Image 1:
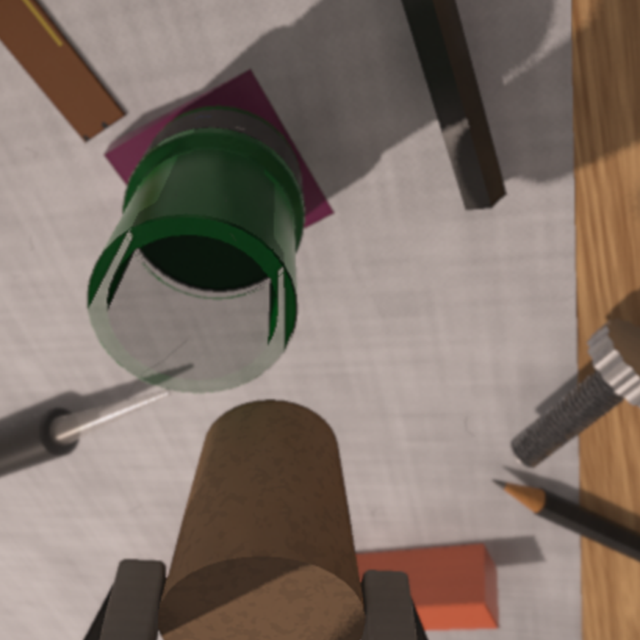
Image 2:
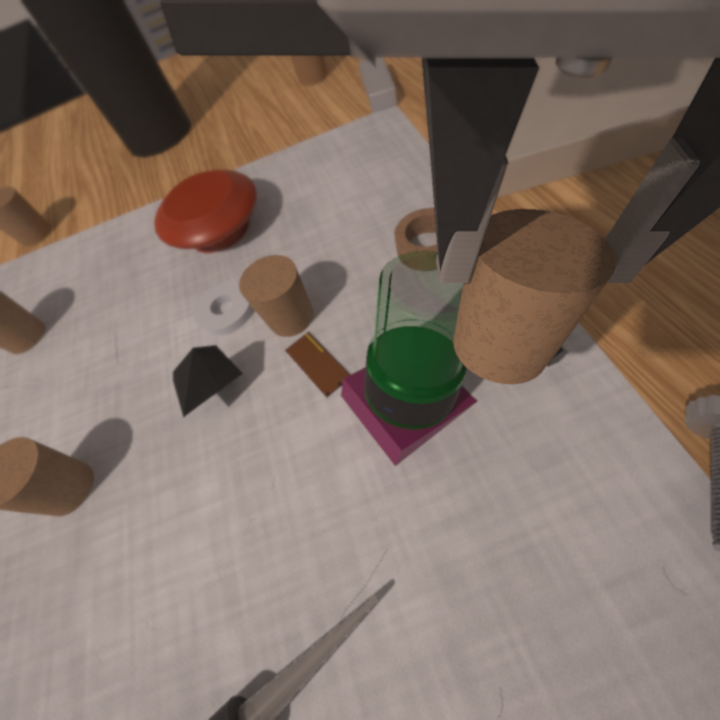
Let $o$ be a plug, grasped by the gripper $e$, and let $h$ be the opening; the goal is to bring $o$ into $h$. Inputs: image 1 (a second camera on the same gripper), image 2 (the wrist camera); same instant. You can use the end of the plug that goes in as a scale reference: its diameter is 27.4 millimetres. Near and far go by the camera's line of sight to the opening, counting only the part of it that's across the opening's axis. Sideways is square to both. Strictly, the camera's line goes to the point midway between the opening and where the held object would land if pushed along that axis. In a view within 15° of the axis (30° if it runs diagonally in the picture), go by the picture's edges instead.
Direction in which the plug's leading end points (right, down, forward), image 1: [-0.02, -0.46, 0.89]
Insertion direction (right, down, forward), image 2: [-0.03, 0.64, 0.77]
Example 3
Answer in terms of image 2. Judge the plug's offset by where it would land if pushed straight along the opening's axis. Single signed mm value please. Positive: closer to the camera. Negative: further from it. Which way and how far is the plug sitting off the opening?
21.3
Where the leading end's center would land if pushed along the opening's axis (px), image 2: (498, 350)
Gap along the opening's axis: 1.8 mm
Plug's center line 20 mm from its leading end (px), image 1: (266, 545)
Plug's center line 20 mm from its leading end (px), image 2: (523, 292)
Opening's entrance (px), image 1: (193, 311)
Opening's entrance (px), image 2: (432, 282)
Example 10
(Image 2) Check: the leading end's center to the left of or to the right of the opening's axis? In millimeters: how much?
Right, 24.2 mm
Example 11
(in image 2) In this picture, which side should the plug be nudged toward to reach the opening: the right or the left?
It should be nudged toward the left.
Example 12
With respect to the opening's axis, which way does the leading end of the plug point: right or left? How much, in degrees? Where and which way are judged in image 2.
Right, 1 deg
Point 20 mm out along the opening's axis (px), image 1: (175, 387)
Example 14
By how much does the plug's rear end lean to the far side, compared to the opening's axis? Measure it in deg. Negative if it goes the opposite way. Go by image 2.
-1
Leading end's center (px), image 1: (271, 452)
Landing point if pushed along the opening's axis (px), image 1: (271, 445)
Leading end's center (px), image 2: (499, 346)
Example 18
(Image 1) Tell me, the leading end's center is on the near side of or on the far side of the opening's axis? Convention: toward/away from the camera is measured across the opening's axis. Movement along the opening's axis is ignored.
Far side
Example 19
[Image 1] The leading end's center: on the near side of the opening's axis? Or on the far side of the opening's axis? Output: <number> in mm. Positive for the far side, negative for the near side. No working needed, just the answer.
28.0
